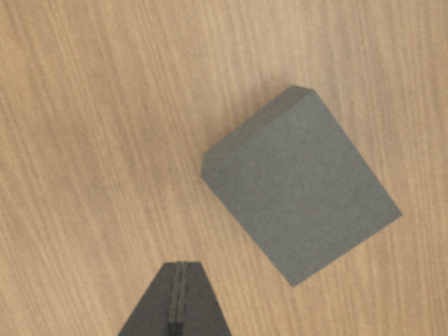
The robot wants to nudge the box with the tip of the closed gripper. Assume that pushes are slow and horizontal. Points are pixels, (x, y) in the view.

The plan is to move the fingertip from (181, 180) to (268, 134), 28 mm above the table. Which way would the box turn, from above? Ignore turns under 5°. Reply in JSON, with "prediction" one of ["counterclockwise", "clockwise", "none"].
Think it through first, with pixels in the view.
In the view, it goes mostly right.
The center of mass is at (292, 181).
The push's line passes above the center of mass.
Pushing right, above the center of mass, turns it clockwise.
Answer: {"prediction": "clockwise"}
